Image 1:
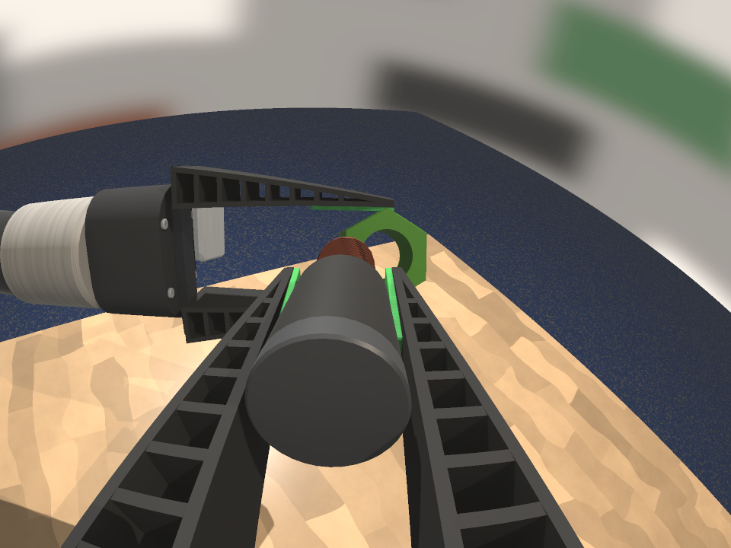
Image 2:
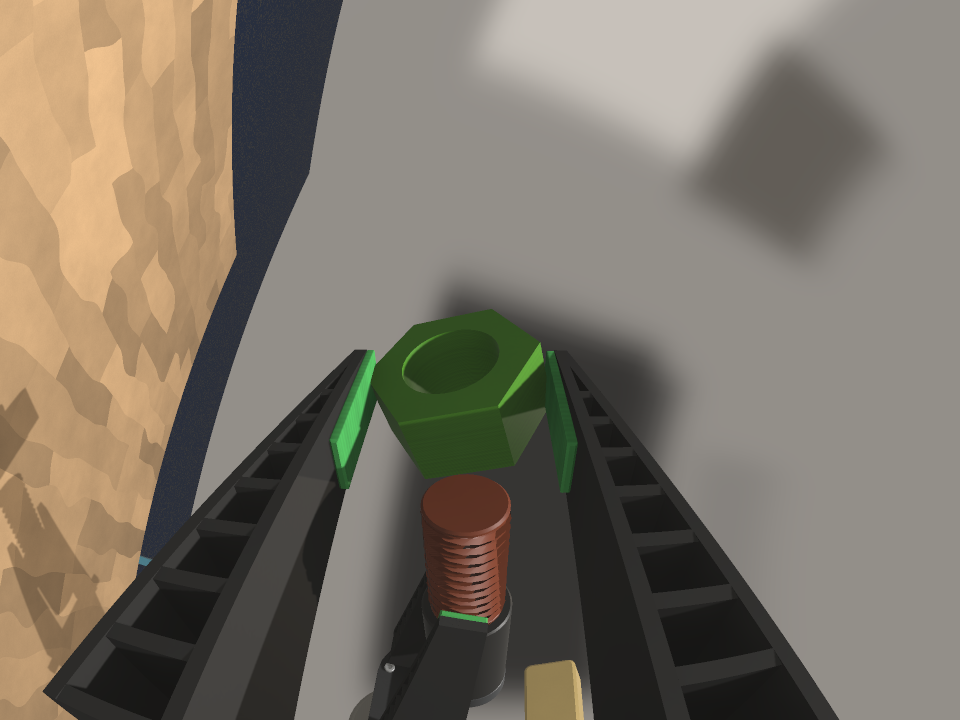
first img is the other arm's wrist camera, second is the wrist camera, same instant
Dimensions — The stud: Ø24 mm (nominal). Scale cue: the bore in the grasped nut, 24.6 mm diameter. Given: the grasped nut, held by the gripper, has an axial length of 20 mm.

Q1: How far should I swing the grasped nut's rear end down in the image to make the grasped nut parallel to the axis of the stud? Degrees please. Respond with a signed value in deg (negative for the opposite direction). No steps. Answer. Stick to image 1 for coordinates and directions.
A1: -13
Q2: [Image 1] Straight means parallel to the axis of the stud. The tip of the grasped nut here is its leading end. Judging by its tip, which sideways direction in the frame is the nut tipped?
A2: Right
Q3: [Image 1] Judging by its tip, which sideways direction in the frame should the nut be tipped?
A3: Left
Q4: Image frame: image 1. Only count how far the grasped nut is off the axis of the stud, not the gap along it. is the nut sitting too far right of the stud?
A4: yes
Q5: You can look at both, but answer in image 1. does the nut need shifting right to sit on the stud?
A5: no
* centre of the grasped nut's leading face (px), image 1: (387, 255)
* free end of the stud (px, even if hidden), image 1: (345, 263)
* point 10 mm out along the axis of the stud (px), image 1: (346, 257)
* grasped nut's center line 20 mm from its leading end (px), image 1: (376, 255)
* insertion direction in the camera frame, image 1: [0.00, 0.30, -0.95]
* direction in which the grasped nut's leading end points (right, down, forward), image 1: [0.19, 0.07, -0.98]
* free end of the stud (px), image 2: (465, 501)
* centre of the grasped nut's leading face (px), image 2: (469, 418)
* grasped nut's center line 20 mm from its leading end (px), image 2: (450, 360)
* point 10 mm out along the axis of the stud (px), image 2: (465, 471)
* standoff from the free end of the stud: 13.5 mm
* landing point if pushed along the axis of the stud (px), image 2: (469, 457)
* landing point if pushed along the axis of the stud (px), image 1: (389, 263)
